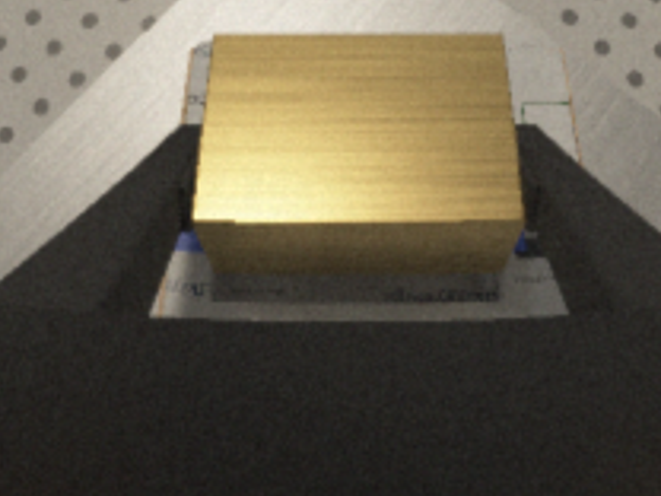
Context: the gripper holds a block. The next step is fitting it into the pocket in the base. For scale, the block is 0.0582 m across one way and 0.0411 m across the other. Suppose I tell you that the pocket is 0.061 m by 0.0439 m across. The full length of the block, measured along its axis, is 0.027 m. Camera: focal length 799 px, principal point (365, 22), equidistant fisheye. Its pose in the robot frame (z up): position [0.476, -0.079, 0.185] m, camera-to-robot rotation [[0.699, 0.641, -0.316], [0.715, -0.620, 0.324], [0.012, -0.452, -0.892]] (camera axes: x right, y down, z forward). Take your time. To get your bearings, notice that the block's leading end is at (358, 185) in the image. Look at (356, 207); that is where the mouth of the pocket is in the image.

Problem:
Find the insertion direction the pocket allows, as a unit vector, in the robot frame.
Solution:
[0.13, -0.12, -0.98]
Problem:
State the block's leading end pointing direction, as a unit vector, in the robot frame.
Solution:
[0.13, -0.12, -0.98]
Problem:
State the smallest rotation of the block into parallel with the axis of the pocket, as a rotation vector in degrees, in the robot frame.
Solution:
[0, 0, 0]
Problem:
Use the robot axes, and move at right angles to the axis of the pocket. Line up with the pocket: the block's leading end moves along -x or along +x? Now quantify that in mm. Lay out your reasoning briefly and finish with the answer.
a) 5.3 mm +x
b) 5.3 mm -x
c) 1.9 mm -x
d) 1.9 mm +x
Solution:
Move right ≈ -0.3 mm, along [0.70, 0.71, 0.00]
Move to the far side ≈ -3.0 mm, along [-0.70, 0.69, -0.18]
x: -0.3 × 0.7 + -3.0 × -0.7 = 1.9 mm
Answer: d
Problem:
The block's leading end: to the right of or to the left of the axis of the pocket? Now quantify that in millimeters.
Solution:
Right, 0.3 mm
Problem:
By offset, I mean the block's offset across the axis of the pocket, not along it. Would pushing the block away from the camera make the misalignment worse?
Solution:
Yes
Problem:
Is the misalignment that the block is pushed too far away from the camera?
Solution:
Yes
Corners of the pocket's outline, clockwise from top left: (224, 119), (488, 119), (505, 300), (209, 301)
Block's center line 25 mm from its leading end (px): (358, 127)
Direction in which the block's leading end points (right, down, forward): [-0.01, 0.61, 0.79]
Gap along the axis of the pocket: 4.8 mm
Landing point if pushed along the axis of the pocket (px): (358, 194)
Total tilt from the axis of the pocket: 0°
